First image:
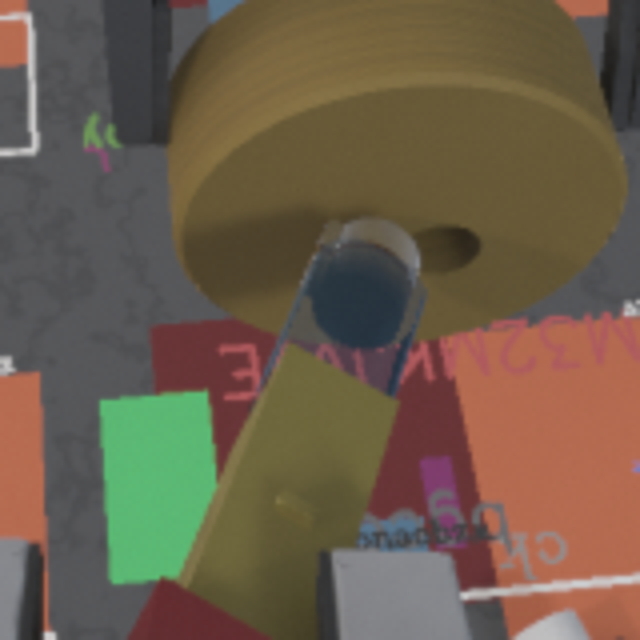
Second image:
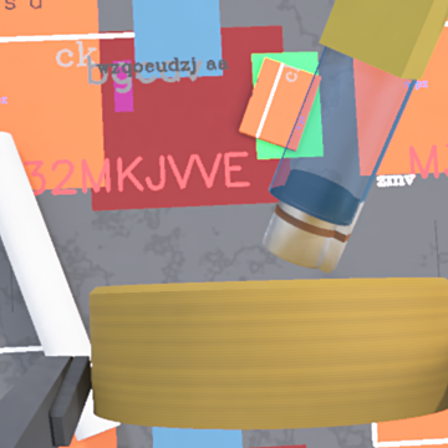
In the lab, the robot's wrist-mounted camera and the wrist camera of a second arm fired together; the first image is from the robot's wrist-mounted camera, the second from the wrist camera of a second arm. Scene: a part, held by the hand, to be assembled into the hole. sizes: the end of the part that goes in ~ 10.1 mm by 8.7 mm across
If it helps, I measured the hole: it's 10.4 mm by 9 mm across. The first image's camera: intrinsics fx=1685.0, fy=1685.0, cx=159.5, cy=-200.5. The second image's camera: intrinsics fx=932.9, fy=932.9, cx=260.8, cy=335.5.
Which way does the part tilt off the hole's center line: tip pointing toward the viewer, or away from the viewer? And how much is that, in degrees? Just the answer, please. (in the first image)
away, 25°
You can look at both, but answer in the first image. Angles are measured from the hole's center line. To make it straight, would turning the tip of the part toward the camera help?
Yes
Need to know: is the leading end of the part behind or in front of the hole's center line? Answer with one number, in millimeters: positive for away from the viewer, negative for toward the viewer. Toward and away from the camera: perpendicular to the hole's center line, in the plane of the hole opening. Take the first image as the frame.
-7
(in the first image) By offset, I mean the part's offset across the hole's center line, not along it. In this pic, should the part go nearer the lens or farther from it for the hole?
Farther
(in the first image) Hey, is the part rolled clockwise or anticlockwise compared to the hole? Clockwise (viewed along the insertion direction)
clockwise
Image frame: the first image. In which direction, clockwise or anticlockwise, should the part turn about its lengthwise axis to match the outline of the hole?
anticlockwise
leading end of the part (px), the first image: (377, 252)
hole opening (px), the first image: (439, 250)
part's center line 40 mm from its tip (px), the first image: (272, 539)
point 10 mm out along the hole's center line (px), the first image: (456, 335)
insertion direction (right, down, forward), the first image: [-0.06, -0.66, 0.75]
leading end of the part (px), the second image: (292, 254)
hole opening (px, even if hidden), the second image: (236, 284)
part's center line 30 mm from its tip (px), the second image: (385, 29)
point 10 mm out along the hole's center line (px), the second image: (234, 211)
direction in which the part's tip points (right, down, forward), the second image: [-0.36, 0.86, 0.36]
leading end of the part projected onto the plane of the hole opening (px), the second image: (293, 282)
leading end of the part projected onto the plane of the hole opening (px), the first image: (372, 221)
